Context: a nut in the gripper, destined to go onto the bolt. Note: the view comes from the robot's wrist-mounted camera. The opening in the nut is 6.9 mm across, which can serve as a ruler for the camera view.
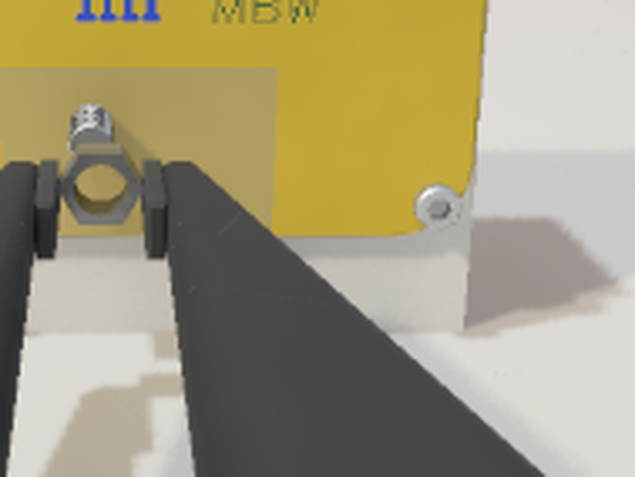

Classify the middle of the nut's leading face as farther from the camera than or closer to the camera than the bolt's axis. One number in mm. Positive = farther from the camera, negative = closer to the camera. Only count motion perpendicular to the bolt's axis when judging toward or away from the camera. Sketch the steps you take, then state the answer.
Leading end at (100, 176), bolt at (90, 146)
Gap along the axis ≈ 3.8 mm
Pushed straight on, it lands at (100, 165)
Its miss has a component of 19.8 px farther from the camera
Scale that way ≈ 6.99 px/mm
Offset = 19.8 / 6.99 = 2.8 mm
Answer: 2.8
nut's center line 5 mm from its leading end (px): (100, 190)
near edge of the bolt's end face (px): (90, 125)
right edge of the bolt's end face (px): (111, 146)
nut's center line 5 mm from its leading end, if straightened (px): (100, 190)
